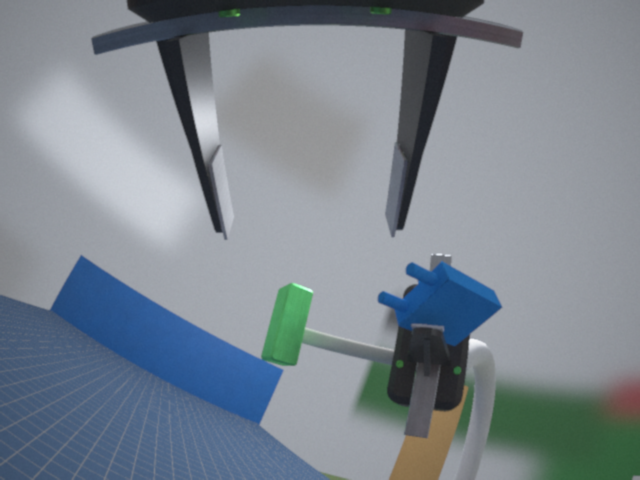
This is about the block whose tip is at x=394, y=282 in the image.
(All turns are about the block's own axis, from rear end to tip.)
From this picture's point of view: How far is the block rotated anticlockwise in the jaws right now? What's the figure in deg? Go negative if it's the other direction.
29
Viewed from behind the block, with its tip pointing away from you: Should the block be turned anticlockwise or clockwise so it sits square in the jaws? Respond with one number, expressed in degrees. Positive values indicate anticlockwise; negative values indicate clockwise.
29
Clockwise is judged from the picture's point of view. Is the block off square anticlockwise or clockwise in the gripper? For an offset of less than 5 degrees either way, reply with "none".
Anticlockwise
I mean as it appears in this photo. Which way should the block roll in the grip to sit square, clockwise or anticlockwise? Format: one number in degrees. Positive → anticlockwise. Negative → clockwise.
-29
